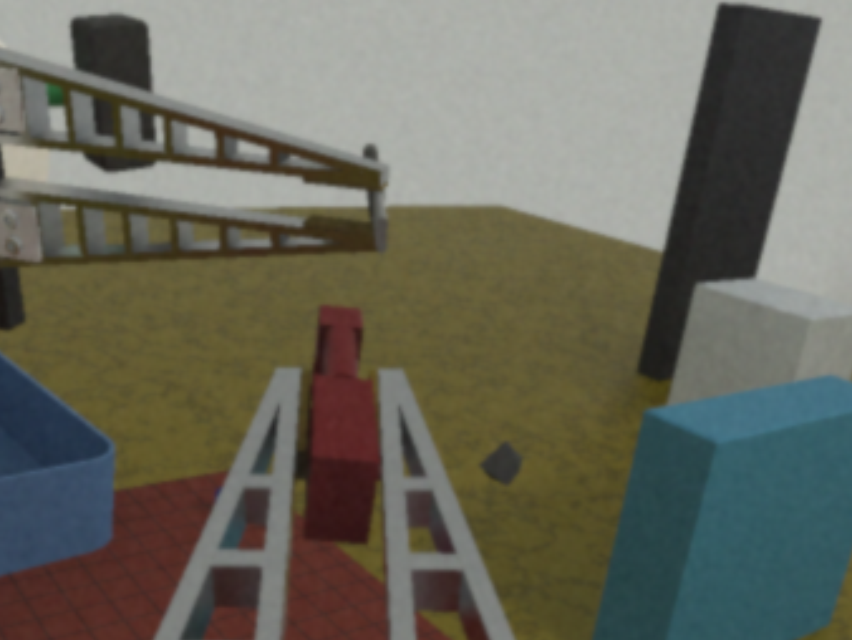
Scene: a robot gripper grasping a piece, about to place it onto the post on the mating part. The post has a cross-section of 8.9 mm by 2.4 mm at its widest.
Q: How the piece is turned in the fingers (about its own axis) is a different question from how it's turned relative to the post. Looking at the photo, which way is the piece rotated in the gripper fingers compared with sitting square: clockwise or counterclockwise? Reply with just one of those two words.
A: clockwise

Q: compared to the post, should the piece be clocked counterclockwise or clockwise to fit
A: counterclockwise

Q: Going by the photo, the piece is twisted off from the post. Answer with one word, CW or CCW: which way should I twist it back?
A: CCW

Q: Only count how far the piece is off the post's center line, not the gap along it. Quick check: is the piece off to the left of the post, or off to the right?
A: It's off to the left.
